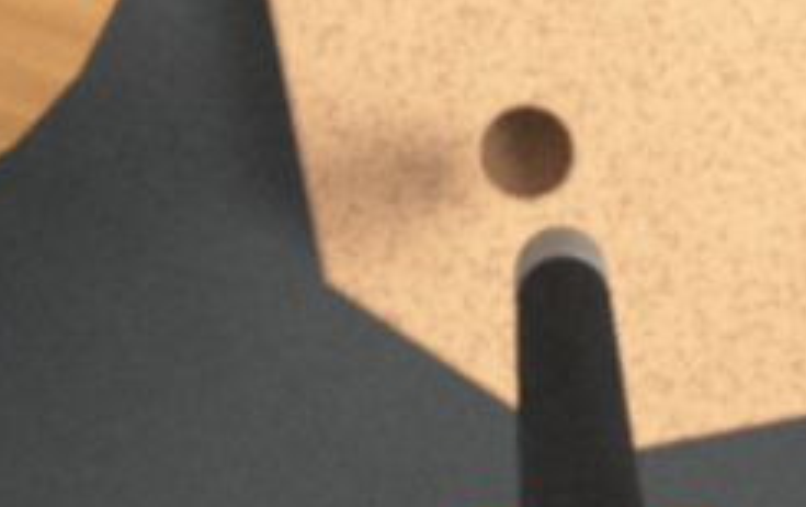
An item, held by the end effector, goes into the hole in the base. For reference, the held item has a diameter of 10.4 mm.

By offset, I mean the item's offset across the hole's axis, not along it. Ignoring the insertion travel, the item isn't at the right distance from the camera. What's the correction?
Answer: Move it farther from the camera.
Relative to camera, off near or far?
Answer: Near
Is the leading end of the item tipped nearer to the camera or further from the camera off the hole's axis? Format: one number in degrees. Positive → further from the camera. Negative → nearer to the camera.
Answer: 0
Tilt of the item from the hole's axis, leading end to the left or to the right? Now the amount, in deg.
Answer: 1 deg left
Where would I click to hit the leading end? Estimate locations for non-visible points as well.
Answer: [560, 269]
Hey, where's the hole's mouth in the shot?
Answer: [526, 154]
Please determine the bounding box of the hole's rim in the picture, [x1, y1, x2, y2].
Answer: [479, 107, 572, 201]
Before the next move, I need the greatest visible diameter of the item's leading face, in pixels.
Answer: 76
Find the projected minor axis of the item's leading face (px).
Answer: 75
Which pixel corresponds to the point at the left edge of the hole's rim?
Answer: [479, 153]
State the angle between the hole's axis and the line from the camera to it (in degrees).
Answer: 18
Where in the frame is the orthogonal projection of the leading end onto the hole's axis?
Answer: [522, 276]
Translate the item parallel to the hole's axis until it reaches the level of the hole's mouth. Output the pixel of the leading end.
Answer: [557, 147]
